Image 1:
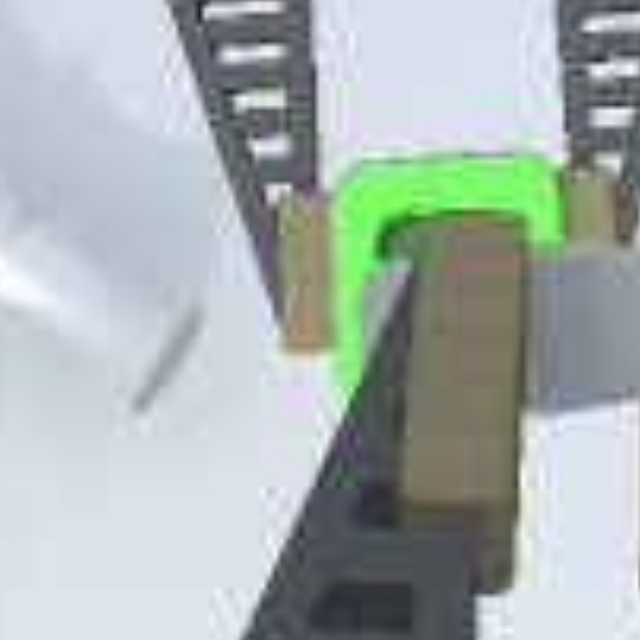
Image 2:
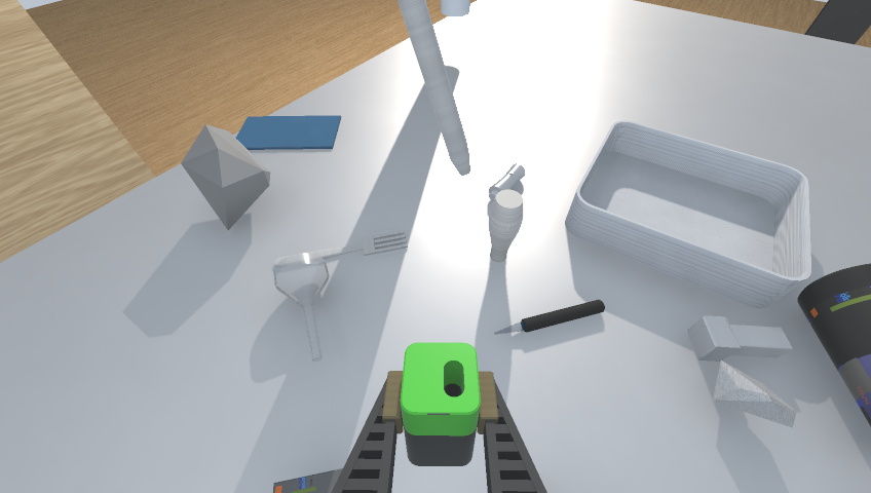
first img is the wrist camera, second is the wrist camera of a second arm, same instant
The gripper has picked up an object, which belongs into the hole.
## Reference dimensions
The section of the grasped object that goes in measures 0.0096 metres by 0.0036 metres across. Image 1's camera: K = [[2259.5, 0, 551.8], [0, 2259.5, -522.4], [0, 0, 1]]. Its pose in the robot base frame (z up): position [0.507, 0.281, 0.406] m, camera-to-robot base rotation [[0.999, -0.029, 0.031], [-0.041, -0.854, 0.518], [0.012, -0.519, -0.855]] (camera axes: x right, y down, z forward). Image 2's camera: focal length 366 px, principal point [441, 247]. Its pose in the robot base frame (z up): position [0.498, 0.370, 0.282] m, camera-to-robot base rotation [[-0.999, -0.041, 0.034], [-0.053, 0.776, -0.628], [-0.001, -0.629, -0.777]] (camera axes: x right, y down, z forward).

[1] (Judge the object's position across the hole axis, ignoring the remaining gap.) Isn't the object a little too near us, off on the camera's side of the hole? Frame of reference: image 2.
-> No
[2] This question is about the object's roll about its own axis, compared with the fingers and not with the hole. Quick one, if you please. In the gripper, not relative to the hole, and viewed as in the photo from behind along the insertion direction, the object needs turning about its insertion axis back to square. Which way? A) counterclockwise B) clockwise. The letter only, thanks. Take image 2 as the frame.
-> B
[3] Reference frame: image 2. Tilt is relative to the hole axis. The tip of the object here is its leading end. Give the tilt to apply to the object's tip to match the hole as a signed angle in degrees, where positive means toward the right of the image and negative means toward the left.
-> -18°
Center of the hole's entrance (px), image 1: [408, 273]
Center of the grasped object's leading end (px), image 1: [372, 335]
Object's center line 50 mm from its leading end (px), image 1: [623, 322]
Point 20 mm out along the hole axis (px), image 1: [399, 270]
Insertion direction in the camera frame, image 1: [-0.02, 0.34, 0.94]
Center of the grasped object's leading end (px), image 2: [464, 168]
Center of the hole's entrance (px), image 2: [453, 377]
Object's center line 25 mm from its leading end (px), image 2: [421, 29]
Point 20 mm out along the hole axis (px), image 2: [455, 338]
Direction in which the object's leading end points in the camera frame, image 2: [0.31, 0.73, 0.61]
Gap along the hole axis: 68 mm
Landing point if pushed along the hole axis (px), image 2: [454, 363]
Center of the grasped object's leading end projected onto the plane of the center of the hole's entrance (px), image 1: [408, 327]
